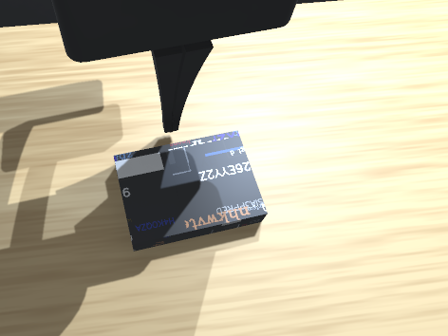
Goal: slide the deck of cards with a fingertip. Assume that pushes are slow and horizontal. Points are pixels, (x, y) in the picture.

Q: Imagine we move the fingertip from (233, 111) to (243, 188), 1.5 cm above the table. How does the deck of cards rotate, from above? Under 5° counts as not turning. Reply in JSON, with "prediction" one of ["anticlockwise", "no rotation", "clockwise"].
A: {"prediction": "clockwise"}
